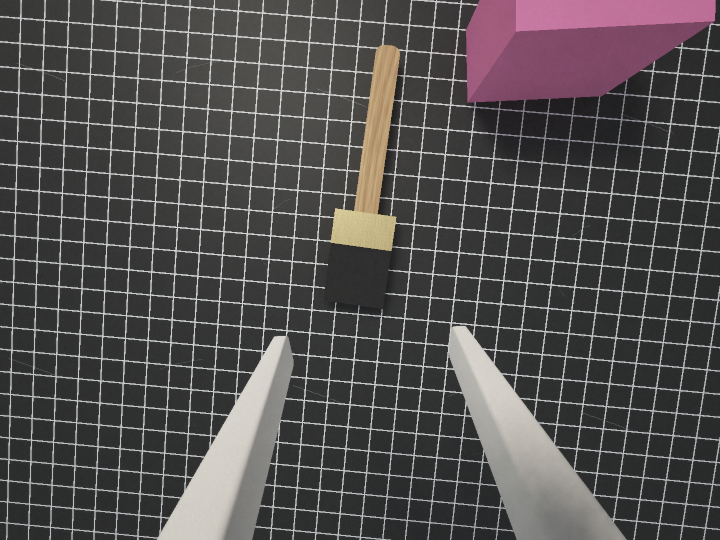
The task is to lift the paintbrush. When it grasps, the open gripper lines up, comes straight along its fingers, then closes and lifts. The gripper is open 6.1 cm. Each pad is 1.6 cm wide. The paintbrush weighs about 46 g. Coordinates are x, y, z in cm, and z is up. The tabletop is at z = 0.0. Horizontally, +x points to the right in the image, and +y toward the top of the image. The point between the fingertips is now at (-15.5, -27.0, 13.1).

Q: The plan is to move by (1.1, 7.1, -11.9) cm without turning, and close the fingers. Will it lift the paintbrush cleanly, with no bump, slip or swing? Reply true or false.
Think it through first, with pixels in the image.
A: Open fingertips: (341, 208) and (421, 203)
Their height above the table: 1.2 cm
Way in: a finger hits the paintbrush at (337, 217).
Answer: false

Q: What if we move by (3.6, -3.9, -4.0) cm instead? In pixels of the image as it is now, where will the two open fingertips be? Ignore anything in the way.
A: (378, 400) and (497, 394)

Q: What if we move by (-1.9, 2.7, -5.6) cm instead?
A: (279, 269) and (388, 263)

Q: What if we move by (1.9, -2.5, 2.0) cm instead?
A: (334, 444) and (524, 435)

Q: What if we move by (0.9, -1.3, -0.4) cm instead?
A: (316, 378) and (469, 369)
